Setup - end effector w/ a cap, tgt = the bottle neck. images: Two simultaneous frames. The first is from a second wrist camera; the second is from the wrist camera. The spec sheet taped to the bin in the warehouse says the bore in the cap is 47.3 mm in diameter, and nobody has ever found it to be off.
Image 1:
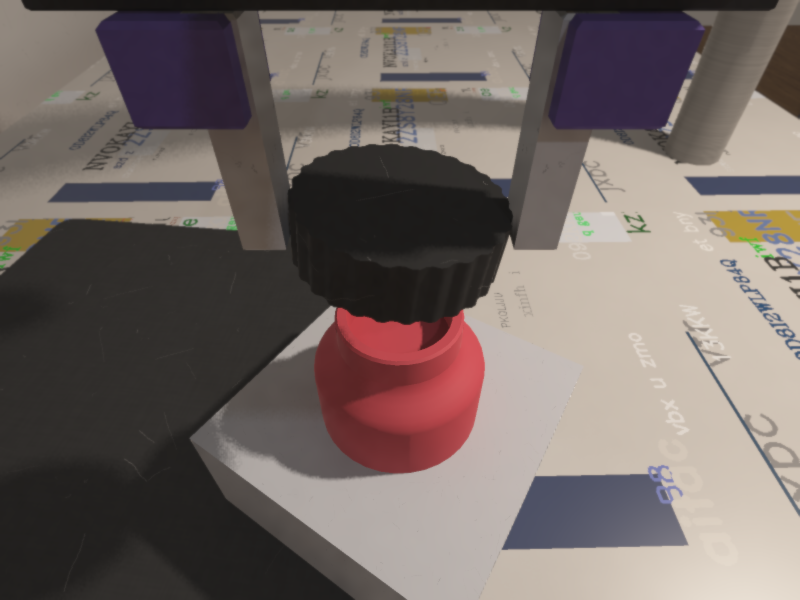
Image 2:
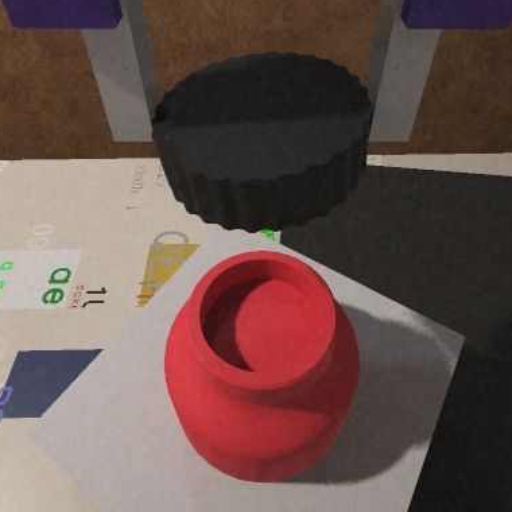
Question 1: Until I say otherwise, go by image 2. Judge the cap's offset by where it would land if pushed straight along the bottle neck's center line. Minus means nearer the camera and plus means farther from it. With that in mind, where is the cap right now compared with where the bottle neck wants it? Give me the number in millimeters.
+20.6 mm
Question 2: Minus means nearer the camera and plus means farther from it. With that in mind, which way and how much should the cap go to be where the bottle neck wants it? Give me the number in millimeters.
-20.6 mm
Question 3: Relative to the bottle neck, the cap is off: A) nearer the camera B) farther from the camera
B
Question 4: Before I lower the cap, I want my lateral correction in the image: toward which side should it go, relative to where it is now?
The left.
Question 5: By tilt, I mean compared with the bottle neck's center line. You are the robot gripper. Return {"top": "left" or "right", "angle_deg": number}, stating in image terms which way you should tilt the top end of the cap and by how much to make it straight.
{"top": "right", "angle_deg": 6}
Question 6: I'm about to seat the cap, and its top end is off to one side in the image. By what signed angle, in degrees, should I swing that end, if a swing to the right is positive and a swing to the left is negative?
6°
